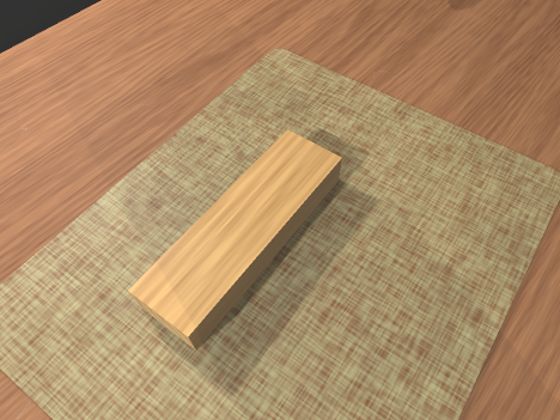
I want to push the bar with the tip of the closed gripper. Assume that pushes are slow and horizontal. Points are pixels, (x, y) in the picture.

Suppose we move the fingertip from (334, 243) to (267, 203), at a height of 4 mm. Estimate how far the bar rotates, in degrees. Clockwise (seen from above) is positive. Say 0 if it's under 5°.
-26

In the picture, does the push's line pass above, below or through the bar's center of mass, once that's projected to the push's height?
Above it
